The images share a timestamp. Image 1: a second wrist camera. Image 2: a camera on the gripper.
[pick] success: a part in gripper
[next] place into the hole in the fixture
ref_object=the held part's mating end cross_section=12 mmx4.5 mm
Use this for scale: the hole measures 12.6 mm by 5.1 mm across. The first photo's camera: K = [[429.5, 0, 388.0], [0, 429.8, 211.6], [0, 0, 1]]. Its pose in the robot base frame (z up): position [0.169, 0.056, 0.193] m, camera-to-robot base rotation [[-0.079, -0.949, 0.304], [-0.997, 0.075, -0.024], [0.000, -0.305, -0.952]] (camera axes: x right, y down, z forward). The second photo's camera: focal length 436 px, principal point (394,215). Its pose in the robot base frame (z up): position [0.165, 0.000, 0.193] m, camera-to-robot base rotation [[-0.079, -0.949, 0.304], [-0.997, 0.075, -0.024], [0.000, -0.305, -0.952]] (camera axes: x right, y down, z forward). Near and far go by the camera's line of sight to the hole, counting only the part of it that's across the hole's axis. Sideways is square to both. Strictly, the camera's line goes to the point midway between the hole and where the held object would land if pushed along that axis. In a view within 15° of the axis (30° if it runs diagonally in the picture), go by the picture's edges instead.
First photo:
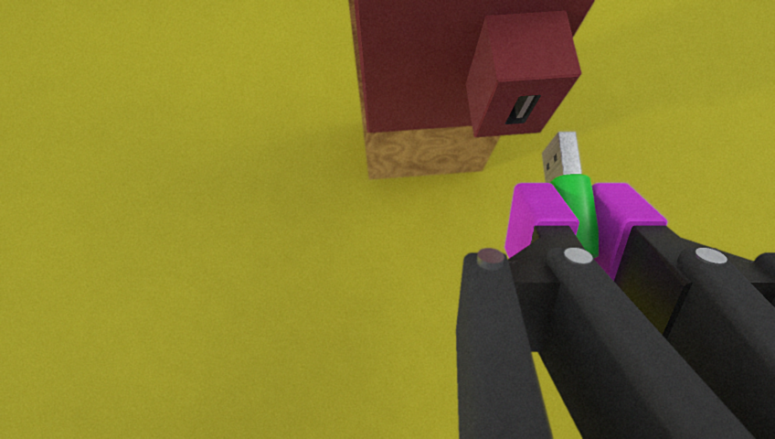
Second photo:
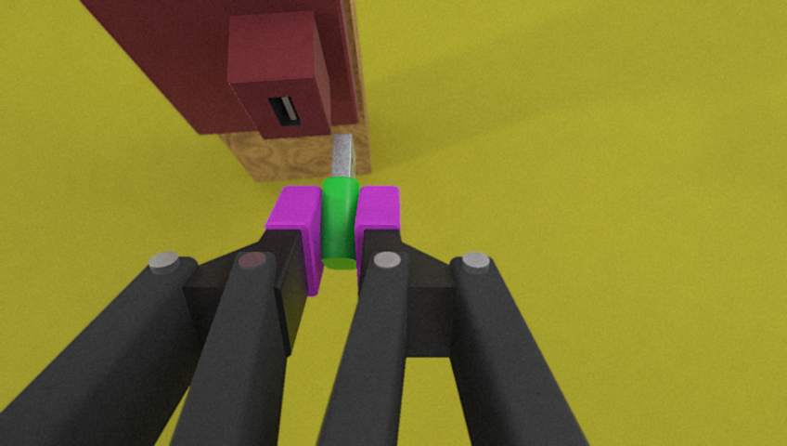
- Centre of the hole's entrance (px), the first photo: (521,110)
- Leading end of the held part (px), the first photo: (557,142)
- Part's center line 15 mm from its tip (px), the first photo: (564,196)
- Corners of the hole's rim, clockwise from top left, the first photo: (518,96), (541,94), (524,123), (504,124)
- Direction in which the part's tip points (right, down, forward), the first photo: [0.00, -0.95, 0.30]
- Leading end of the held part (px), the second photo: (345,144)
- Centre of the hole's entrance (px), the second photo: (285,112)
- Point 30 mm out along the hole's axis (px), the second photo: (286,237)
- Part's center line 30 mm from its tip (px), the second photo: (340,260)
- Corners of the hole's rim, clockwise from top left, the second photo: (266,97), (290,96), (302,125), (281,126)
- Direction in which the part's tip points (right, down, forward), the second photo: [0.00, -0.95, 0.30]
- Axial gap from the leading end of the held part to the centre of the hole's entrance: 3 mm
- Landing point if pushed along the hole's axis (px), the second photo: (344,133)
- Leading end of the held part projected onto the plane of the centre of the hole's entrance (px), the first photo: (555,131)
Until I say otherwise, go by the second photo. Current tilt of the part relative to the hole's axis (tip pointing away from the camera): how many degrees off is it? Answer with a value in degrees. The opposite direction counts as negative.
-1
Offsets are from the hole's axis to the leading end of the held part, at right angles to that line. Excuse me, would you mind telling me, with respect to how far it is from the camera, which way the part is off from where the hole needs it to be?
Too far from the camera
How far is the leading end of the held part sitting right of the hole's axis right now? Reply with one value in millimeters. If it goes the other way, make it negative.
14
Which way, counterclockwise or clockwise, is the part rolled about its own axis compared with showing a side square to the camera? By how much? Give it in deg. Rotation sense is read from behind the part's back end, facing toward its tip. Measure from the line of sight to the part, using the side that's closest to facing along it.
Counterclockwise, 7 degrees
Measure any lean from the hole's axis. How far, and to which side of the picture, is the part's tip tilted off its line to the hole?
4° to the right
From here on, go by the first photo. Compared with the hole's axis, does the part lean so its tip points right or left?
Right
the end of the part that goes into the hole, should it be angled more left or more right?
left
